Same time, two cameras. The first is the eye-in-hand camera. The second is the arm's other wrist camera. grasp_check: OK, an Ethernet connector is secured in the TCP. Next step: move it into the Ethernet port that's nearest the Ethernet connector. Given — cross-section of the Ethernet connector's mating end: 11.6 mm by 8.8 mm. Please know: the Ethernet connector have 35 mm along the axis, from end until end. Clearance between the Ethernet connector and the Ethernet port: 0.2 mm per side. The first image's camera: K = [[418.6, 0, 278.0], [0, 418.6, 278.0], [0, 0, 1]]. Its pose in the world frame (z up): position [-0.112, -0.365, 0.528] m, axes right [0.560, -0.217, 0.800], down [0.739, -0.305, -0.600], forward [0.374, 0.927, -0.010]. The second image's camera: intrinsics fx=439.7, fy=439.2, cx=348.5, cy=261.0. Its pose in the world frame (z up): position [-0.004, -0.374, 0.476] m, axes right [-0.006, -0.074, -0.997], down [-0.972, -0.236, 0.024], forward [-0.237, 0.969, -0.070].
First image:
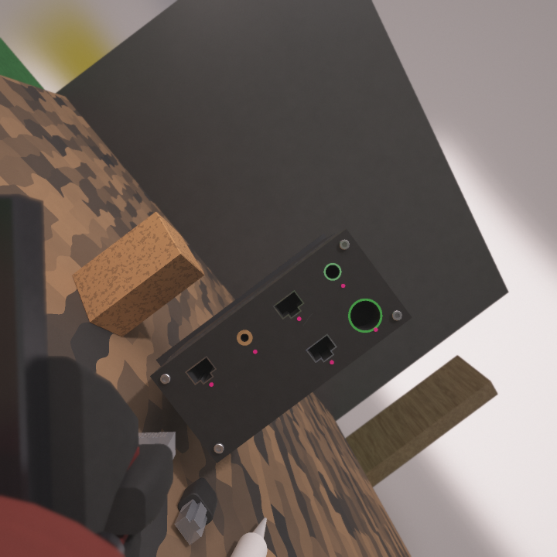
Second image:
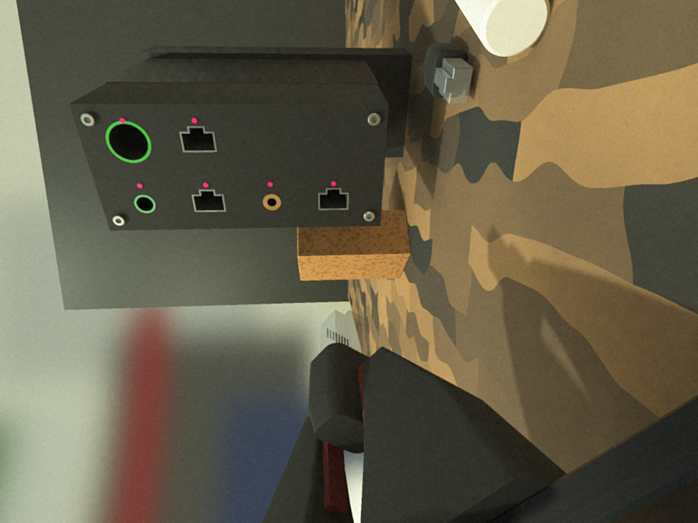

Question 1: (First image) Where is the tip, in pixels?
(155,443)
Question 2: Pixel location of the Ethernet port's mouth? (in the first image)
(200,370)
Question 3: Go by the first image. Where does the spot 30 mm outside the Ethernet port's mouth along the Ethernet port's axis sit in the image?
(188,388)
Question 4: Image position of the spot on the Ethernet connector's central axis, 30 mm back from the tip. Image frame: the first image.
(120,498)
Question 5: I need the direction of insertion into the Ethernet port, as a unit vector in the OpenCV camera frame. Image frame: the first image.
[-0.01, -0.03, 1.00]
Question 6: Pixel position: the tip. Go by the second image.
(344,325)
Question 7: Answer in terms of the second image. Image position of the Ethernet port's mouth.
(333,201)
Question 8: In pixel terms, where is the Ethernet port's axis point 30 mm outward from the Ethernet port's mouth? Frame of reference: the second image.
(336,236)
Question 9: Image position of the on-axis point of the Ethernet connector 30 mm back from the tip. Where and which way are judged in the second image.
(348,415)
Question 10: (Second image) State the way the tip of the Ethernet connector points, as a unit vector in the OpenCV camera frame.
[-0.04, -0.55, 0.83]
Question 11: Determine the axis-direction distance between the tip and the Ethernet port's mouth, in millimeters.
81.2 mm
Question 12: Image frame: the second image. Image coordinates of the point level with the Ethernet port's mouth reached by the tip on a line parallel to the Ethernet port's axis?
(332,199)
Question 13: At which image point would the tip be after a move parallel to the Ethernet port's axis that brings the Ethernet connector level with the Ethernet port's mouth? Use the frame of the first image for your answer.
(202,371)
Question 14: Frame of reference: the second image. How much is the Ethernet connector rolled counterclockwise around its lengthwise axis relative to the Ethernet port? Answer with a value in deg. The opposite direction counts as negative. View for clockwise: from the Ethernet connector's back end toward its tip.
-36
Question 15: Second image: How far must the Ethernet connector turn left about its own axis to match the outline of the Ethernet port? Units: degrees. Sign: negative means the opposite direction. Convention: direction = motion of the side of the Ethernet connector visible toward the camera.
36
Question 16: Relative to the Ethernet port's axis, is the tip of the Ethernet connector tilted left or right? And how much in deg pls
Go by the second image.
Right, 2°
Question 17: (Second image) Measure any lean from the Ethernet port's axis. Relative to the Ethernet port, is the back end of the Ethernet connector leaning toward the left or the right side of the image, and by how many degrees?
Toward the left side, 2 degrees
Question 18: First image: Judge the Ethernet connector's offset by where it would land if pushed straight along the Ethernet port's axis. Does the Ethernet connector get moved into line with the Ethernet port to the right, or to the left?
left
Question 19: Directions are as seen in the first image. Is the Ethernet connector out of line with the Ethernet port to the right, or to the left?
right
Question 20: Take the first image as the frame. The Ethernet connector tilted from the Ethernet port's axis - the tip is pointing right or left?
Left
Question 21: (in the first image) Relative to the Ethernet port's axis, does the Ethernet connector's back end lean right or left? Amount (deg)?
Right, 2°
